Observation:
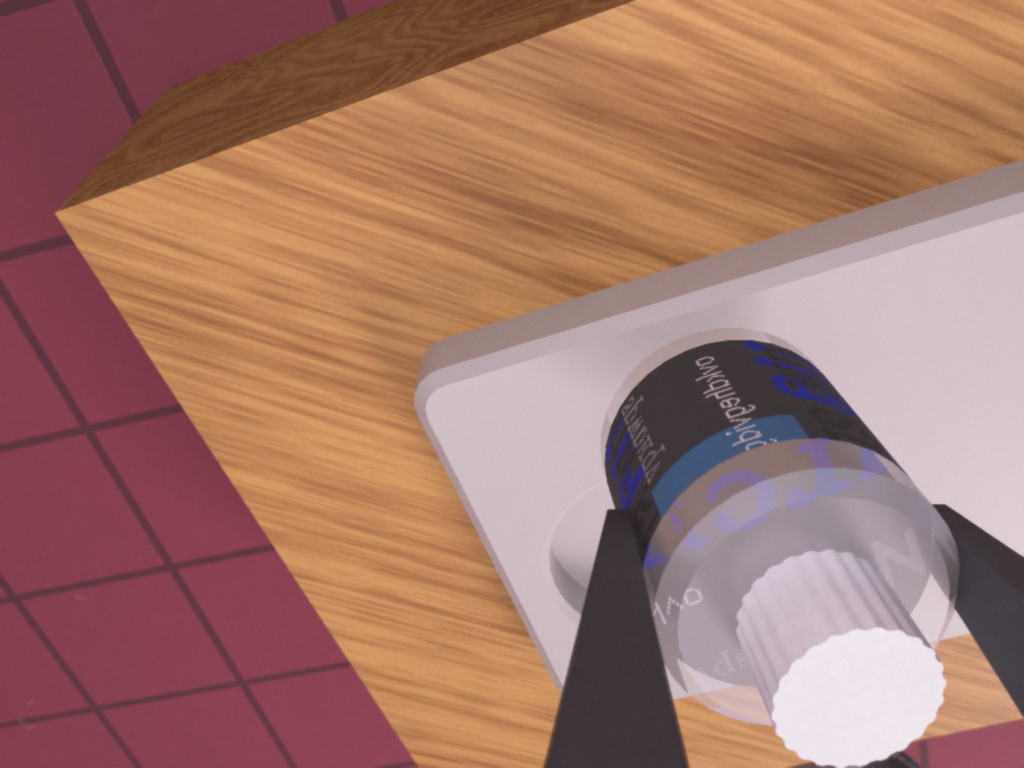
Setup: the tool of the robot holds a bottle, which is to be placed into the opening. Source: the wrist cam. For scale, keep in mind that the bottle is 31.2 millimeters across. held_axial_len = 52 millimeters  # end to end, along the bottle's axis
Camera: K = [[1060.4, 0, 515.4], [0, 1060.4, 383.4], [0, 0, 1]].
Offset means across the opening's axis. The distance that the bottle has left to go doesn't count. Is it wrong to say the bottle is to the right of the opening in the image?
No

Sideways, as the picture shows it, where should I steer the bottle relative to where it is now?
Further left

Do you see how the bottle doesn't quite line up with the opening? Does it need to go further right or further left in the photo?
It needs to go further left.

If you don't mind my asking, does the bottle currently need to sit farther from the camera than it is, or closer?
farther

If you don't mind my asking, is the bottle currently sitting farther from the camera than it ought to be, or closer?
closer

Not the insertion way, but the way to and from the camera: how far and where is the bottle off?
31 mm too close to the camera

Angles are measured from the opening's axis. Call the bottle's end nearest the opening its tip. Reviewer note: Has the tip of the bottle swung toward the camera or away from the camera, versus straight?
The tip has swung 8° away from the camera.

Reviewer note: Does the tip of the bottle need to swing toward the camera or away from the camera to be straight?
The tip needs to swing 8° toward the camera.

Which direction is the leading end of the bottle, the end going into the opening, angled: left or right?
left
